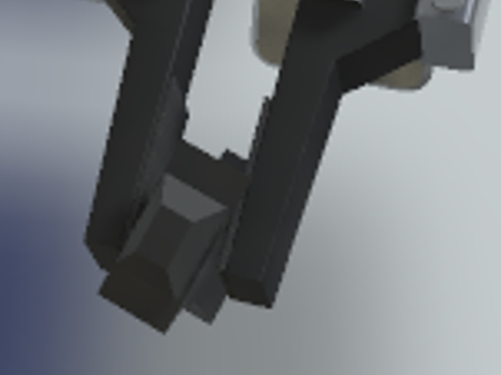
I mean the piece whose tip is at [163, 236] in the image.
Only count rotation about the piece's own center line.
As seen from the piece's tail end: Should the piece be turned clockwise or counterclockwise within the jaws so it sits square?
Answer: Clockwise
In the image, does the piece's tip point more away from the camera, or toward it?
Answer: Toward
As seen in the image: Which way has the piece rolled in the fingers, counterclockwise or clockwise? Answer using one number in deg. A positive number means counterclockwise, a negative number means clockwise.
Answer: -17.6
